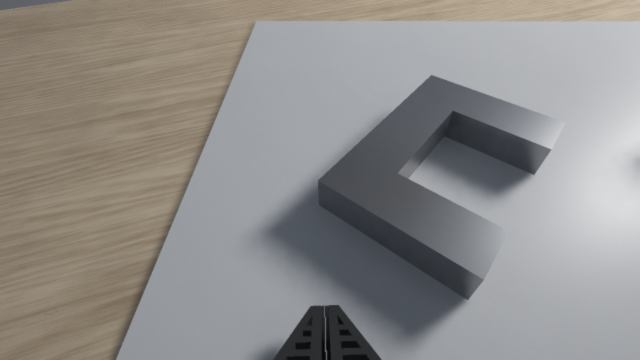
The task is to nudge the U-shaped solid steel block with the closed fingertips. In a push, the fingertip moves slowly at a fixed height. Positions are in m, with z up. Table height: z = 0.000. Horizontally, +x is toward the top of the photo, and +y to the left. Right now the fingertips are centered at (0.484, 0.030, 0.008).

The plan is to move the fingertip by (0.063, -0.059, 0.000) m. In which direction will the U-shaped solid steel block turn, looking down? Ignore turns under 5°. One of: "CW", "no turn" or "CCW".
CCW
